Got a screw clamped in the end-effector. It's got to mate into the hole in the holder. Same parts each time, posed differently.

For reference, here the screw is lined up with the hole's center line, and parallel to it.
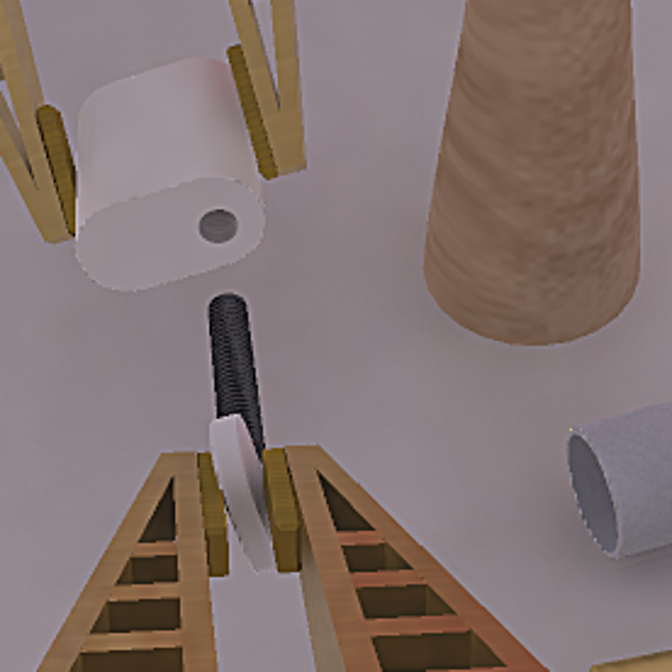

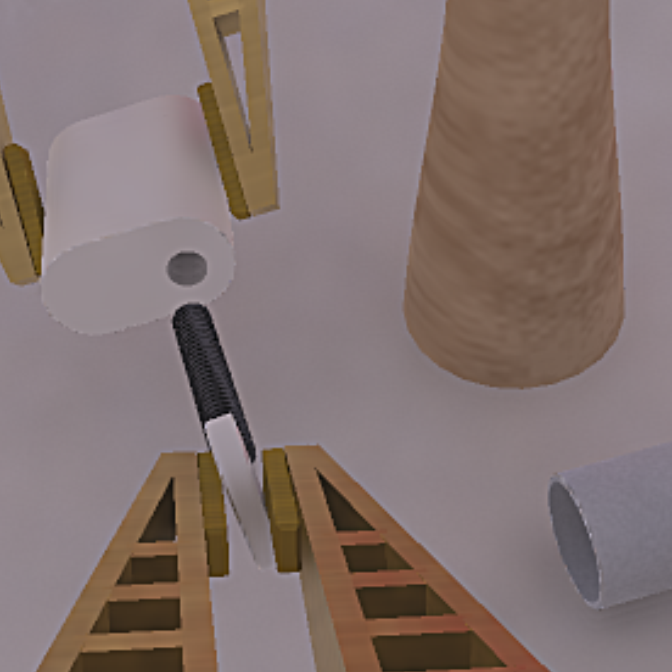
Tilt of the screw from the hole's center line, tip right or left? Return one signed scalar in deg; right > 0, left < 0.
-7

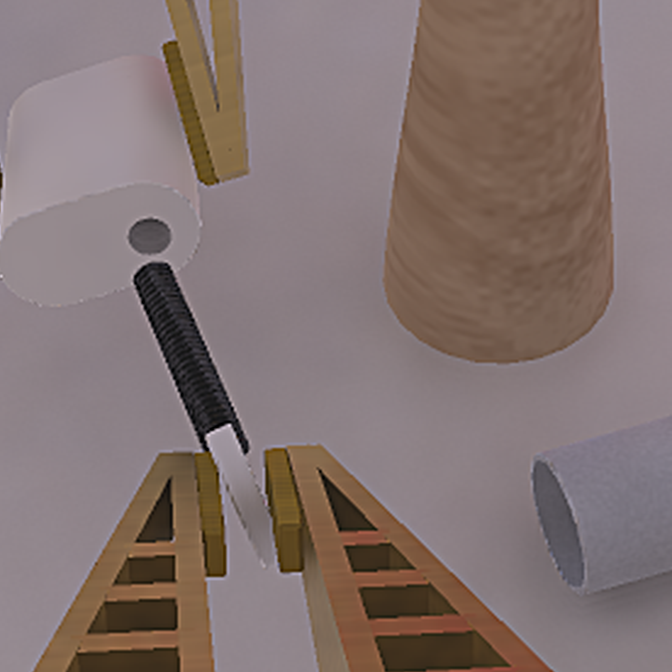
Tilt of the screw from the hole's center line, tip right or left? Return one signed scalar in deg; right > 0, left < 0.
-16

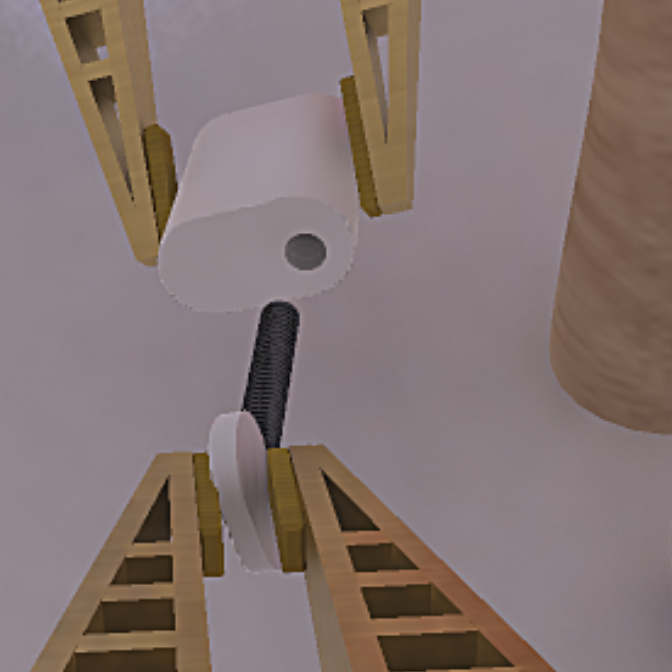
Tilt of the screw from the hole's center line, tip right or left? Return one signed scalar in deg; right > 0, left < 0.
0

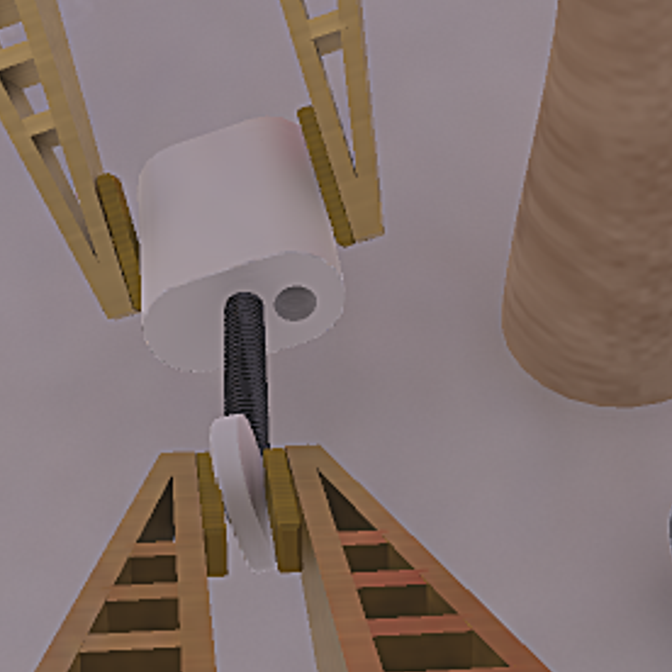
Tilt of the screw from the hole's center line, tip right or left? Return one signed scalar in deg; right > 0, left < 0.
+3

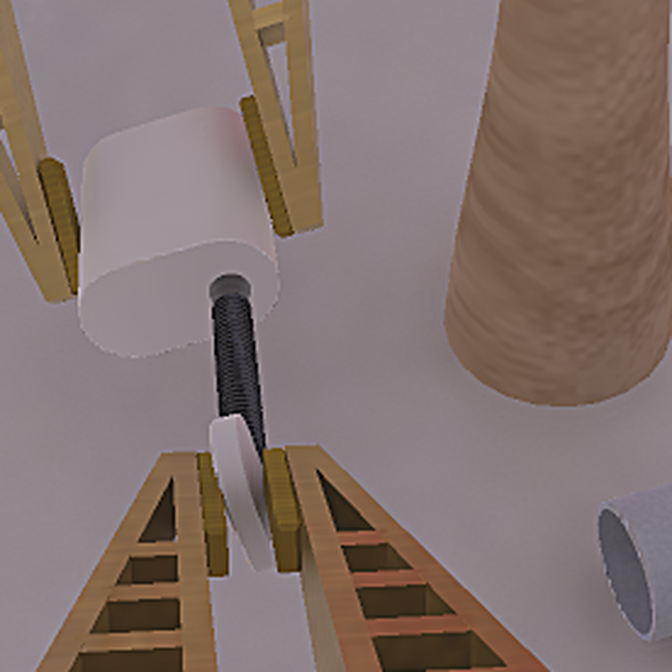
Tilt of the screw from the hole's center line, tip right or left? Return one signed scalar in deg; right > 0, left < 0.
0

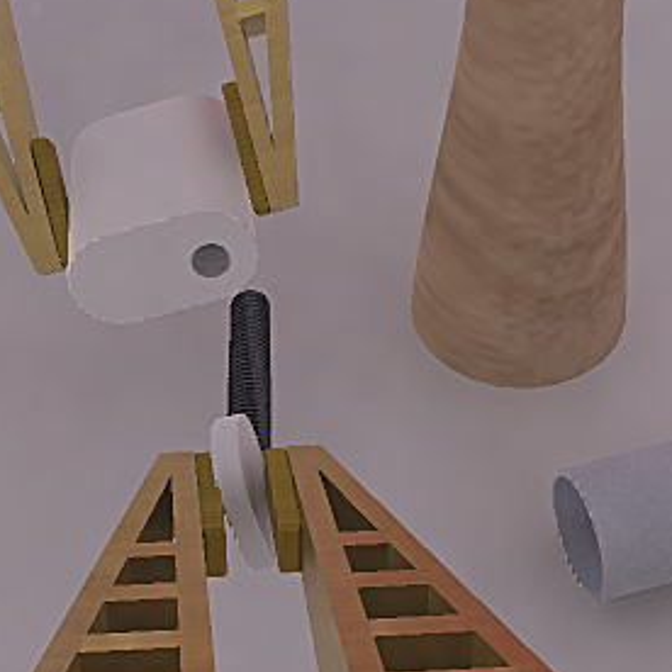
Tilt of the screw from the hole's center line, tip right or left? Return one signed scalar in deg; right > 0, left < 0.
+5
